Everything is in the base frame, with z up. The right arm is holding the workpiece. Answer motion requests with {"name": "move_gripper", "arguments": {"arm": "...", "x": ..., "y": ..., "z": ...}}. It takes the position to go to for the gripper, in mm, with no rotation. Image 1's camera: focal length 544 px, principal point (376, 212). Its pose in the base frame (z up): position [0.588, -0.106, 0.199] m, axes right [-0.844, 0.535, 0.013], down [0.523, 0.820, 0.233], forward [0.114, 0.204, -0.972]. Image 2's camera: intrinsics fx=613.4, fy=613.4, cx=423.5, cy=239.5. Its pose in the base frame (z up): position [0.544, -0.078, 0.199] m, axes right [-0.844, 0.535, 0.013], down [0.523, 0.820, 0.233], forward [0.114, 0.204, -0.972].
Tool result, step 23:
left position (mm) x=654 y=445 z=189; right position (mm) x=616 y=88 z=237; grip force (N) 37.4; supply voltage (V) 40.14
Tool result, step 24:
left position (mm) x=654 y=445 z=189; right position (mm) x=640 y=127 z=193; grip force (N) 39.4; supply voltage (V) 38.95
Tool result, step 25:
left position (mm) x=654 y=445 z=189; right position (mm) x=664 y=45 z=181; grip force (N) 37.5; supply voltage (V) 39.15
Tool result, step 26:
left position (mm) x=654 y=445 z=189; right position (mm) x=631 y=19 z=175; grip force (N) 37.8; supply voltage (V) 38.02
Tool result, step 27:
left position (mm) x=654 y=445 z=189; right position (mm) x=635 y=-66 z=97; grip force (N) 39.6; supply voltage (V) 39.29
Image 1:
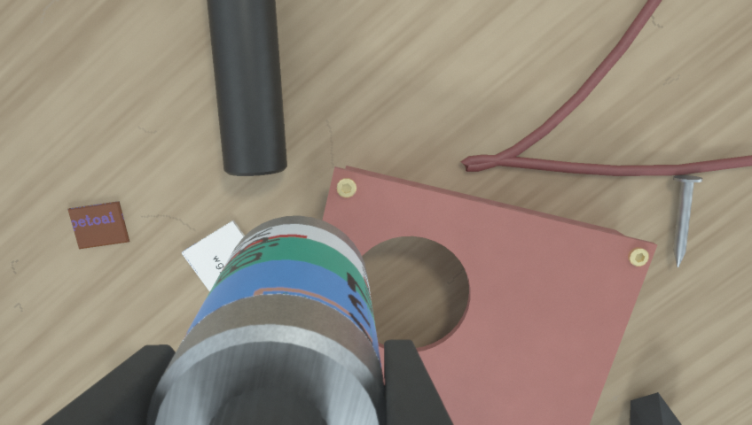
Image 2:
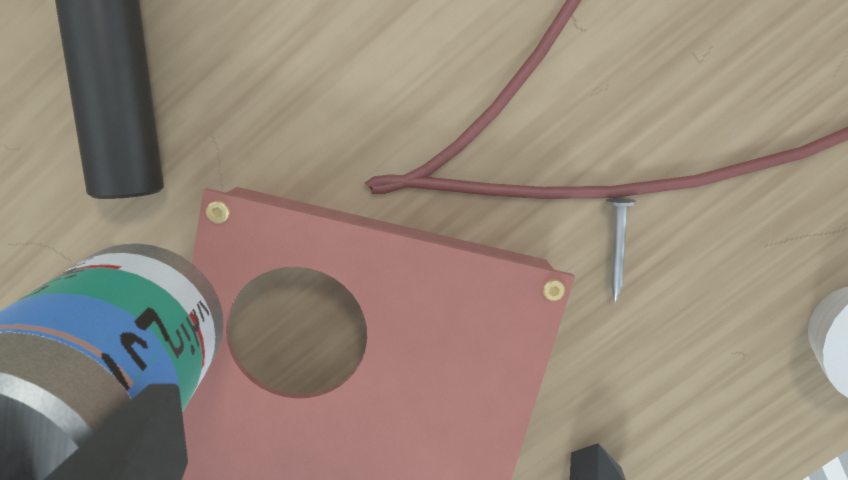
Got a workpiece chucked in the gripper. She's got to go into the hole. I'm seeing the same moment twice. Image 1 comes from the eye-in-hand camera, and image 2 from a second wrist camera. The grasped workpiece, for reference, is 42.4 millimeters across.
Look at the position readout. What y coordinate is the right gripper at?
-66
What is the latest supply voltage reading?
39.29 V
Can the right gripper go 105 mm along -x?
{"name": "move_gripper", "arguments": {"arm": "right", "x": 530, "y": -66, "z": 97}}
